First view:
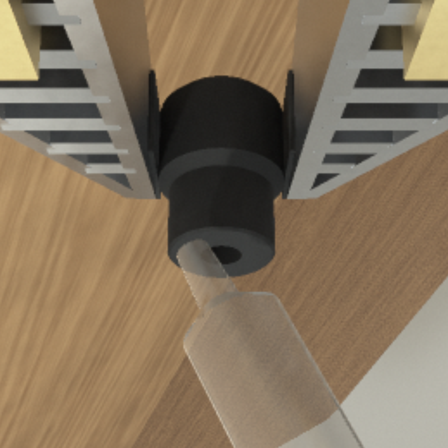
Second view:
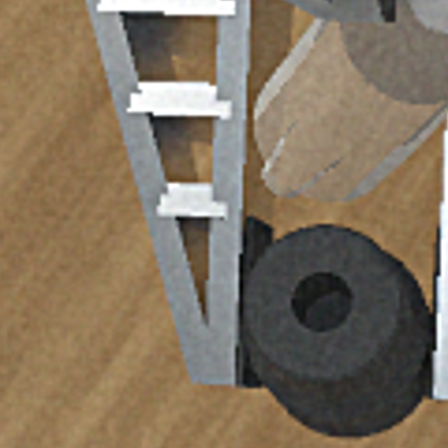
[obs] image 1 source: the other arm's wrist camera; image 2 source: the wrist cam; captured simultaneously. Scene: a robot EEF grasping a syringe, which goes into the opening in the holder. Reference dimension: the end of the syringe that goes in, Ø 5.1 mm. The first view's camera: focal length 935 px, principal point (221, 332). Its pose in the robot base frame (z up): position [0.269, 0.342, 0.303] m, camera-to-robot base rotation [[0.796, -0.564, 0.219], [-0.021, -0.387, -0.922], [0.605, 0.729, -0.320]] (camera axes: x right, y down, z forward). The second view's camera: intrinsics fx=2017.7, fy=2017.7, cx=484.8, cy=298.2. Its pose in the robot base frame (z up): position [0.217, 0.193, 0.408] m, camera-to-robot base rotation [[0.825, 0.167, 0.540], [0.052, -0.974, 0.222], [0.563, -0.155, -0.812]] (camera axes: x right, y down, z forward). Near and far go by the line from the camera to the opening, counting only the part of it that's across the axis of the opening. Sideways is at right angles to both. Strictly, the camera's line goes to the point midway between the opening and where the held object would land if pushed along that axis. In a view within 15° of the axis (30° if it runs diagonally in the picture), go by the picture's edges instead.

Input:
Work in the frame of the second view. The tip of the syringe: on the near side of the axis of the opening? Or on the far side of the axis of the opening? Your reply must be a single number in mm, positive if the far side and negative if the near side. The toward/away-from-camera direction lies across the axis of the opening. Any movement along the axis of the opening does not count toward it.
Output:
10
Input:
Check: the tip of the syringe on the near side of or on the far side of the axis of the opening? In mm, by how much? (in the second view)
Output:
Far side, 10 mm
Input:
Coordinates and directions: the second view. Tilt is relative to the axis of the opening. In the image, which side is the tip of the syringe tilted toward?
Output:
Left
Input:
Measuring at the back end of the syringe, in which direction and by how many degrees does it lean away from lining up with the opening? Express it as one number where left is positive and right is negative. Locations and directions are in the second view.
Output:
-24°
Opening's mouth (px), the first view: (221, 255)
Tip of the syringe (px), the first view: (192, 250)
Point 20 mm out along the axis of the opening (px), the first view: (221, 397)
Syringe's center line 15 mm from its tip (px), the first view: (245, 349)
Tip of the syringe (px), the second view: (285, 176)
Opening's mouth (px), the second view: (322, 301)
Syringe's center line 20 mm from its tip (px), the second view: (359, 92)
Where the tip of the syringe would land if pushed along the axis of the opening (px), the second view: (293, 190)
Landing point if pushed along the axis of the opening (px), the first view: (192, 217)
